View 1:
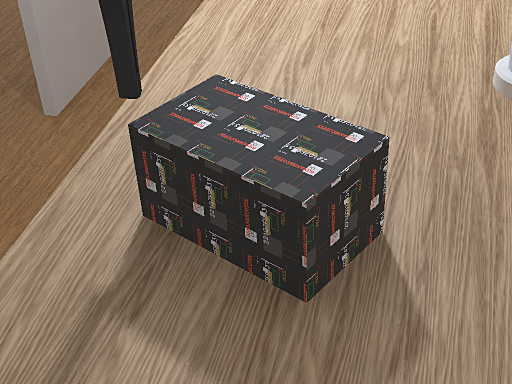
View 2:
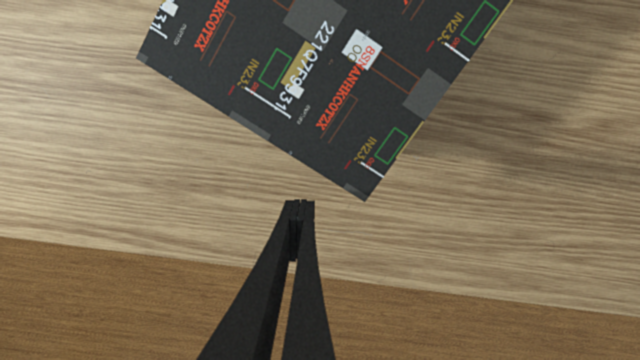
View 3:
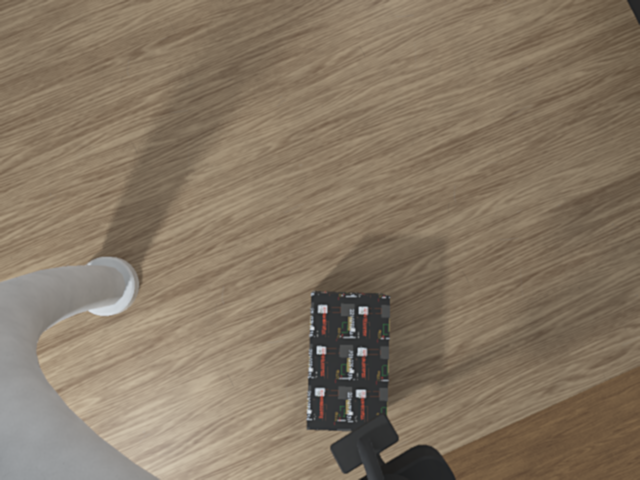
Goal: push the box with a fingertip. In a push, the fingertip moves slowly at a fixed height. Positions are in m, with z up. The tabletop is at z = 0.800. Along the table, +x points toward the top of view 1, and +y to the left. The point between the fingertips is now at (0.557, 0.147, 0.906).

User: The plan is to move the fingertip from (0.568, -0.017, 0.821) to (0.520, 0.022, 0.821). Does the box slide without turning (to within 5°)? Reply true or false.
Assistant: false
